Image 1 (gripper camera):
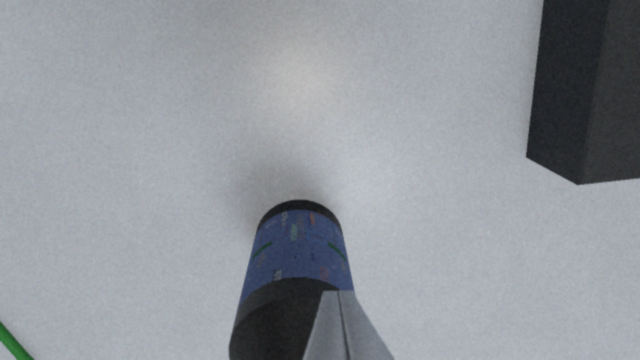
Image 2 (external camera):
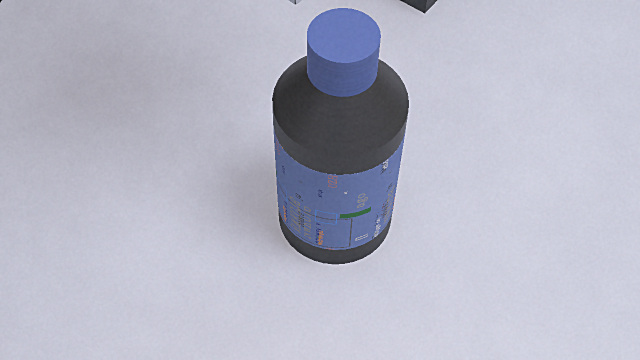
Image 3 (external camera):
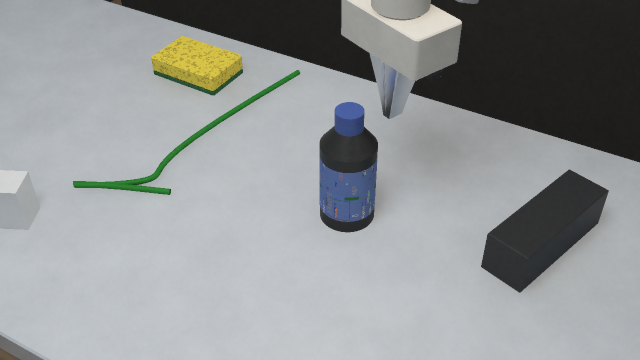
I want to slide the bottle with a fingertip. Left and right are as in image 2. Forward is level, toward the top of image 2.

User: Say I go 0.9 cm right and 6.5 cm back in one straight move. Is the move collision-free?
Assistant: No
